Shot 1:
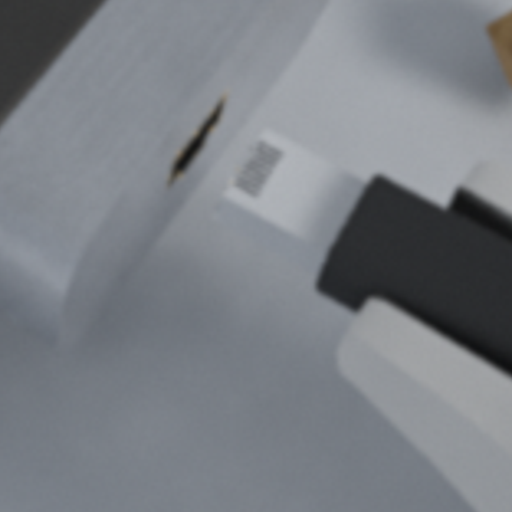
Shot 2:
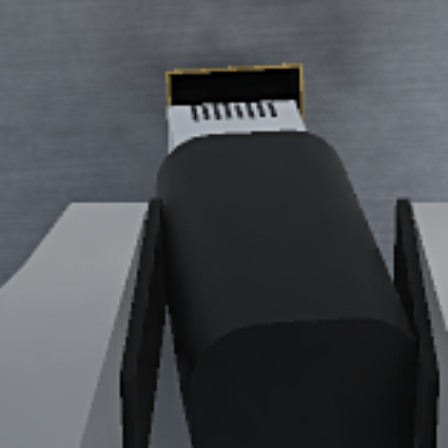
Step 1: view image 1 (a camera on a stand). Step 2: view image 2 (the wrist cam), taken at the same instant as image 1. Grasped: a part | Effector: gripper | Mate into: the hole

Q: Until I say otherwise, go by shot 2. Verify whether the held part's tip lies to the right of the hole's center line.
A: no
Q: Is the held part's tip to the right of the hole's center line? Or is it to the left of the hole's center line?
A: left
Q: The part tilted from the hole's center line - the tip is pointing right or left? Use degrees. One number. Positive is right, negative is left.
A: -4
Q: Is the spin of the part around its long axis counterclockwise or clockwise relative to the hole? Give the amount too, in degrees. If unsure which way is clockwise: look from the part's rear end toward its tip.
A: clockwise, 2°
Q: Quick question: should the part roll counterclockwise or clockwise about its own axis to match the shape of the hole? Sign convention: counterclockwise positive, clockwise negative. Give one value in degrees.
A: +2
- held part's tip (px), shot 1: (238, 173)
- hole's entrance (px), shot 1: (196, 140)
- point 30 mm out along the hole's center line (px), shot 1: (399, 268)
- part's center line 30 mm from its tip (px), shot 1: (452, 289)
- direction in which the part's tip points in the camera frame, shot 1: [-0.85, -0.45, 0.25]
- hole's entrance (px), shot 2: (236, 106)
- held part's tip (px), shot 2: (231, 136)
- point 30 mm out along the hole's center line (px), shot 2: (248, 247)
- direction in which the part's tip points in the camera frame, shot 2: [-0.13, -0.46, 0.88]
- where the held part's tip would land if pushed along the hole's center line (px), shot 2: (229, 108)
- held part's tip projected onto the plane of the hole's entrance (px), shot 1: (193, 144)
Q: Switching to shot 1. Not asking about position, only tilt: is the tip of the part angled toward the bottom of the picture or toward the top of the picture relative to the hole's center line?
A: down
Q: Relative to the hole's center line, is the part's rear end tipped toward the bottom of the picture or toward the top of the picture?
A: up
